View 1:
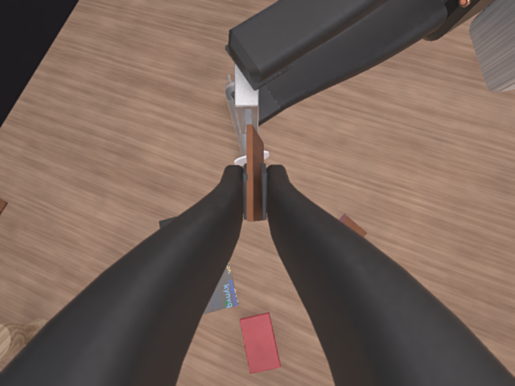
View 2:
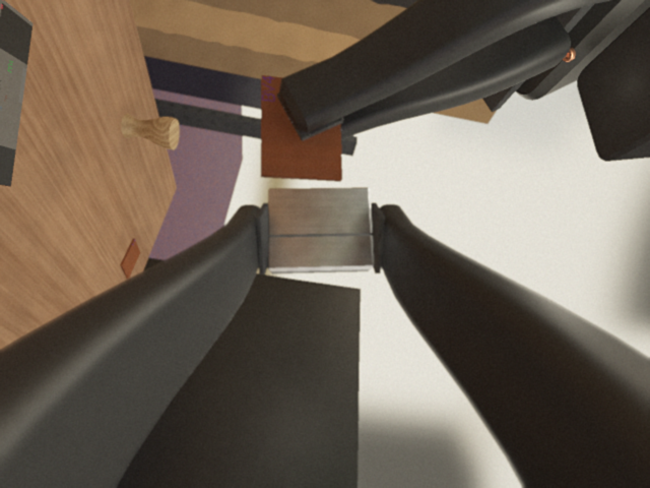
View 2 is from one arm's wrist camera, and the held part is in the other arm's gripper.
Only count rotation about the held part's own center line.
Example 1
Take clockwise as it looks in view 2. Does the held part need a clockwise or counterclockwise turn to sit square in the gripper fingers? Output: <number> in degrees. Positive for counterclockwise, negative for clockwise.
10

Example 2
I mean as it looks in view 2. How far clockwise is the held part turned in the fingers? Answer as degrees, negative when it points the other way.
10
